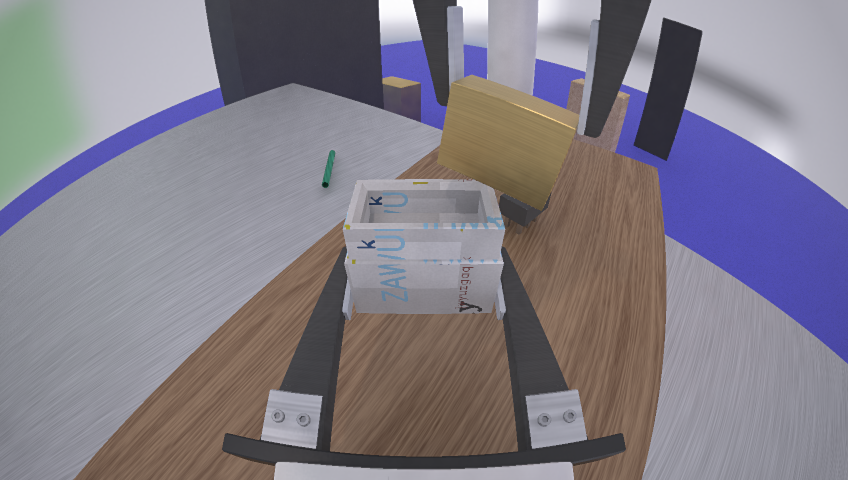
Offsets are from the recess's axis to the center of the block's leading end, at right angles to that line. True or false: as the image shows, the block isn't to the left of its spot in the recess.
True
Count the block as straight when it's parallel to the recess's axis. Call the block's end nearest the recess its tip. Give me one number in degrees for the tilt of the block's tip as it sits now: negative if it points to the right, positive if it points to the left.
+8°
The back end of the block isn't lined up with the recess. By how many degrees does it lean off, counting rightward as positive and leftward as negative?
+8°
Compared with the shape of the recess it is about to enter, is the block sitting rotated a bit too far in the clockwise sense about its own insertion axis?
Yes
